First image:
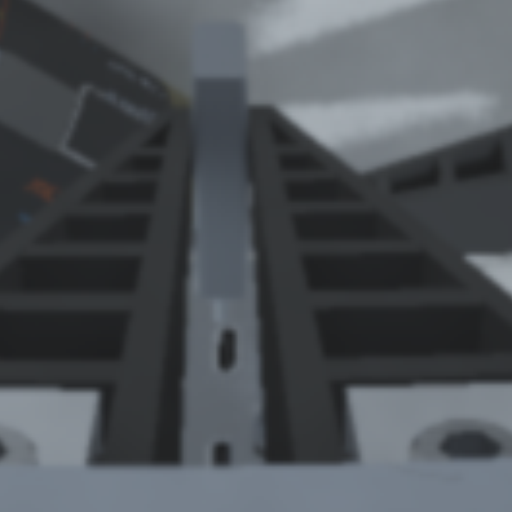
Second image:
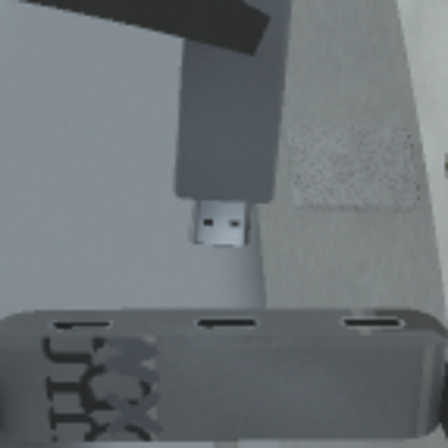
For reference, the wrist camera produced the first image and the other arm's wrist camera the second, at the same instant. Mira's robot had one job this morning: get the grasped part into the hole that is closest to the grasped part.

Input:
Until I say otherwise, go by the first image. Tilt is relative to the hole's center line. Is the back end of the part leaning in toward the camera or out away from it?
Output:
away
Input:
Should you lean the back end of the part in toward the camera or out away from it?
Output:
toward
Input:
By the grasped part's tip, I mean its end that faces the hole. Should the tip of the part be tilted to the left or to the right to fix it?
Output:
The tip should be tilted to the right.
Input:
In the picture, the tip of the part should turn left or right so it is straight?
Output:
right
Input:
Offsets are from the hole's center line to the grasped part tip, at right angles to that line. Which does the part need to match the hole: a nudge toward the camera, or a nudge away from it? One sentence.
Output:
It needs a nudge away from the camera.
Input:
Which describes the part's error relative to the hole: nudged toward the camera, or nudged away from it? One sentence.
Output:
It's nudged toward the camera.
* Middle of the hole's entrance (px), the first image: (227, 349)
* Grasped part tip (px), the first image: (222, 303)
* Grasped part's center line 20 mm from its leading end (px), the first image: (221, 196)
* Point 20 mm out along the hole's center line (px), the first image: (220, 260)
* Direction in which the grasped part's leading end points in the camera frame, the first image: [0.02, 0.78, 0.62]
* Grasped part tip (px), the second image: (219, 243)
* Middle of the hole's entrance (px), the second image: (226, 323)
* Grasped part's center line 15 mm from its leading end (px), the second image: (227, 137)
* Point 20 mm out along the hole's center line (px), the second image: (226, 186)
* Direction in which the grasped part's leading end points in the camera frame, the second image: [-0.07, 0.87, 0.49]
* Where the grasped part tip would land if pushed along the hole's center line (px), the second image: (219, 322)
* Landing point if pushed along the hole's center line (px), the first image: (225, 354)
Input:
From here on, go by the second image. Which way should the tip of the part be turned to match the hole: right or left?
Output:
Right
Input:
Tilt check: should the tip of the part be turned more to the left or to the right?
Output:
right
